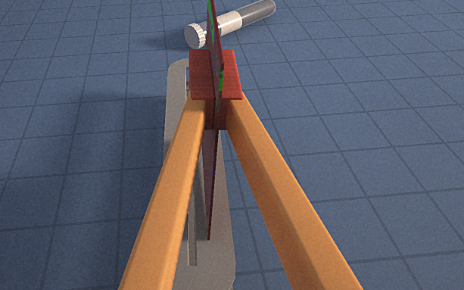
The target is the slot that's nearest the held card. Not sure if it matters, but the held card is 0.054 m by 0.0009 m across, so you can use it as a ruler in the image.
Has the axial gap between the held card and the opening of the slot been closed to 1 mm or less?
Yes
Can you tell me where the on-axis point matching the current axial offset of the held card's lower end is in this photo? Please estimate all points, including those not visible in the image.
[191, 200]
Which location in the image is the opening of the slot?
[191, 201]
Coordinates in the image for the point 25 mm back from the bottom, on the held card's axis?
[207, 145]
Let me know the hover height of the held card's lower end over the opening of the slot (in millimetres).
1
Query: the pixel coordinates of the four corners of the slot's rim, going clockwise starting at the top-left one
[187, 153], [192, 153], [196, 265], [188, 265]
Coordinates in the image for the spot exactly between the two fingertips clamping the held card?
[210, 65]
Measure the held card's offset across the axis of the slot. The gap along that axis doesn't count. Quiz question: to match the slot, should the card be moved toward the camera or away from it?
Toward it
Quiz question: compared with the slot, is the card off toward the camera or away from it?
Away from it
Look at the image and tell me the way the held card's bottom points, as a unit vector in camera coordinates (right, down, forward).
[0.00, 0.82, 0.58]
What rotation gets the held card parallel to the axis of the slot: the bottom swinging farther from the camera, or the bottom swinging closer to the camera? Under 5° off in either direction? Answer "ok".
ok
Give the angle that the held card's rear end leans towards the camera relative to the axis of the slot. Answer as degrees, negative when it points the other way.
1.4
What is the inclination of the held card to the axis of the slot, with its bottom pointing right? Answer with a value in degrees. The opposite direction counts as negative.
-1.6
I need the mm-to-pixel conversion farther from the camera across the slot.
2.0
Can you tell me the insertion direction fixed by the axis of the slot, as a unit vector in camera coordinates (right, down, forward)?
[0.03, 0.83, 0.56]
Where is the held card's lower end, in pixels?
[204, 183]
